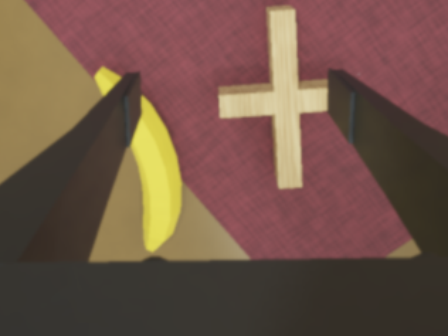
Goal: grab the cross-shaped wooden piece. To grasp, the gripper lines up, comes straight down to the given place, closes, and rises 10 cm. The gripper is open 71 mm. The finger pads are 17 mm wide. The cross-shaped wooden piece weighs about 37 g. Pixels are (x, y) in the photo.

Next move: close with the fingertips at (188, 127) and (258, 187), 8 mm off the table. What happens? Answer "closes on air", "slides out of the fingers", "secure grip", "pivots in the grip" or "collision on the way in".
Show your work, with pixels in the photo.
Way in: clear.
Between the pads: nothing. They close 11 mm to the side of it.
Answer: closes on air
